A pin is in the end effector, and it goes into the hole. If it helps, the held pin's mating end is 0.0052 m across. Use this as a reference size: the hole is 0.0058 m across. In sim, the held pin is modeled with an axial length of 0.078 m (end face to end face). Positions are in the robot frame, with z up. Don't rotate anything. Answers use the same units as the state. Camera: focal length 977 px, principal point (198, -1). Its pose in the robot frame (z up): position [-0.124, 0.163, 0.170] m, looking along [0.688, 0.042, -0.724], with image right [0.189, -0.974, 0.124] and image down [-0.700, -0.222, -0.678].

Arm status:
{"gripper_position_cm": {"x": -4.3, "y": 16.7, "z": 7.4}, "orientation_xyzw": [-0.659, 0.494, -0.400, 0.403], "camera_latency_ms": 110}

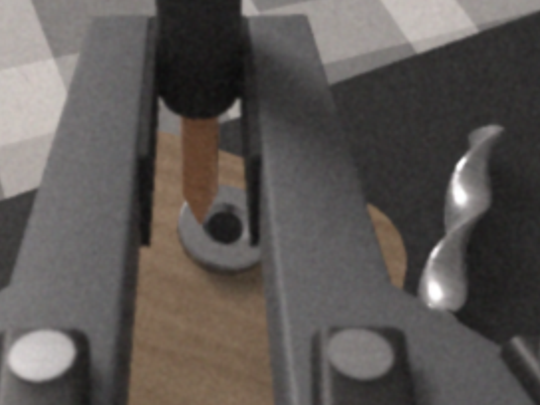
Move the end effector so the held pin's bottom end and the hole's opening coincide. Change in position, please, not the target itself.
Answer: {"x": 0.5, "y": -0.4, "z": -0.7}
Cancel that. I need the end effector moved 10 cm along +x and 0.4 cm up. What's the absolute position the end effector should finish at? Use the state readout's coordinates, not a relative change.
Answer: {"x": 5.7, "y": 16.7, "z": 7.8}
